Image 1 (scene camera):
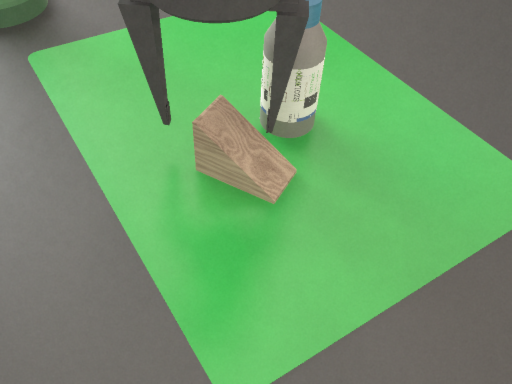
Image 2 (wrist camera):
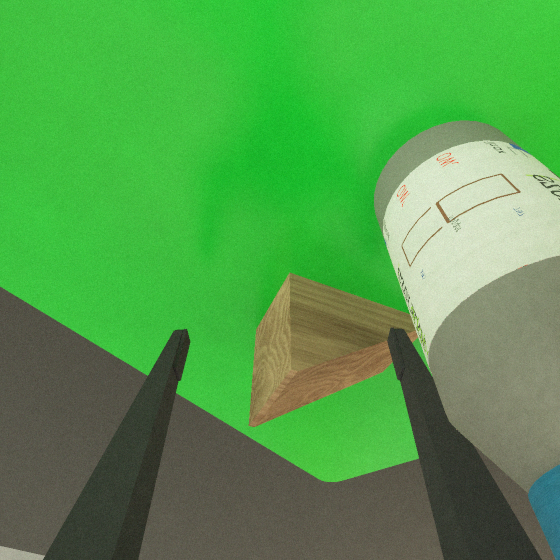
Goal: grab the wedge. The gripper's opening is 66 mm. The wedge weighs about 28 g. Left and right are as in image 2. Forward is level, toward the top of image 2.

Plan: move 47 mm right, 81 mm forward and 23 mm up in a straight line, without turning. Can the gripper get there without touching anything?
No
